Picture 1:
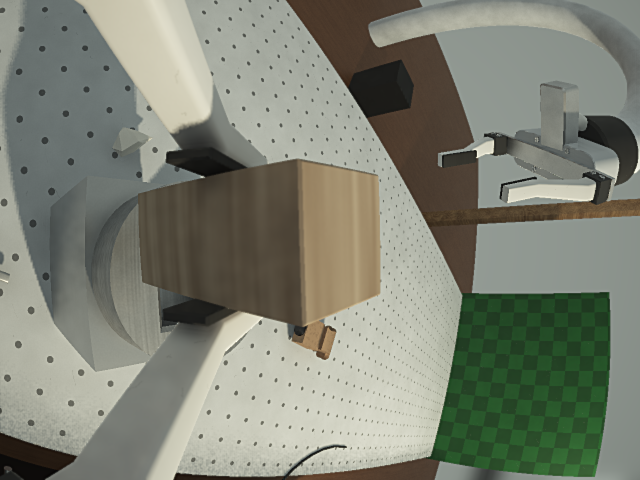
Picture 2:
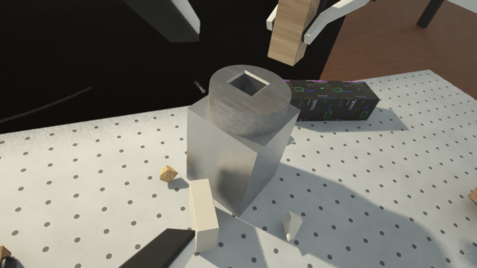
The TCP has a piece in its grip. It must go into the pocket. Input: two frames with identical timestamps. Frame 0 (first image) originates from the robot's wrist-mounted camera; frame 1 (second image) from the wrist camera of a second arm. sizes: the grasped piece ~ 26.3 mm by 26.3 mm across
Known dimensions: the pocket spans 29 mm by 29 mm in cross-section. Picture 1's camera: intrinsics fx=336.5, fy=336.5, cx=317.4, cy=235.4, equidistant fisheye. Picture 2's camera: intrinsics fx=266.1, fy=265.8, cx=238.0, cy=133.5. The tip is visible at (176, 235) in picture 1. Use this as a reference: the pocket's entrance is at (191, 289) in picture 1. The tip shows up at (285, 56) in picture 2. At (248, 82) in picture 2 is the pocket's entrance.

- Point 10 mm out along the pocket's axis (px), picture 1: (204, 291)
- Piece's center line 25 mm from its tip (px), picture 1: (221, 236)
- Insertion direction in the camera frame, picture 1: [-0.80, 0.04, 0.60]
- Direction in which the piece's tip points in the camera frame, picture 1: [-0.79, -0.01, 0.61]
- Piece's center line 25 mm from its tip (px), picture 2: (292, 31)
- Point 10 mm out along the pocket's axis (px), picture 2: (250, 74)
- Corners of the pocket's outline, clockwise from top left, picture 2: (228, 81), (245, 71), (267, 83), (251, 94)
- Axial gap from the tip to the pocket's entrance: 30 mm
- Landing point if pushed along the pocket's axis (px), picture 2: (278, 82)
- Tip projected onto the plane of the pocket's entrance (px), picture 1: (140, 238)
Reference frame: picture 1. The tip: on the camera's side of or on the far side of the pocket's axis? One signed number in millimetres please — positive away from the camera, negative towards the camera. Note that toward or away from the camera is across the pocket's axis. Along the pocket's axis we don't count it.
-26
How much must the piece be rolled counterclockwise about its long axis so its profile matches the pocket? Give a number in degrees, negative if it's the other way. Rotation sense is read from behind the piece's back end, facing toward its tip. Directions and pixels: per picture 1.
-4.1
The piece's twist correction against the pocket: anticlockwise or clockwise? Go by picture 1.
The twist correction is clockwise.
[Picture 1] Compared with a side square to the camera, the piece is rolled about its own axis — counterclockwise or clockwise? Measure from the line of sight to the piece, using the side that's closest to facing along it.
Counterclockwise
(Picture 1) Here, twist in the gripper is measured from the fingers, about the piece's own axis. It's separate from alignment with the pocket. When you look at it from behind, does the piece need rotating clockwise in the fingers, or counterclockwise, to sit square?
clockwise
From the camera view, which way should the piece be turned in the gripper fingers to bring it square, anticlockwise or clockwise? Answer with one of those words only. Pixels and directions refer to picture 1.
clockwise
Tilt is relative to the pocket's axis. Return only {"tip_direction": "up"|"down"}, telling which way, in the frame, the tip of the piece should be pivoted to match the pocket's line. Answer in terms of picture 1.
{"tip_direction": "down"}
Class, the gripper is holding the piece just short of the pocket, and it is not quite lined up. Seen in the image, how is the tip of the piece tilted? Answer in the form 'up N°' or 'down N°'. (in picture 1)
up 2.9°
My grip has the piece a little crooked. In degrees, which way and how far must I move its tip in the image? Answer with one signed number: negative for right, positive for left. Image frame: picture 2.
2.2°
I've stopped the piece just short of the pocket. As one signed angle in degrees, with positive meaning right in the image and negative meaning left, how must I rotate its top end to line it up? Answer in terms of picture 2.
2.2°
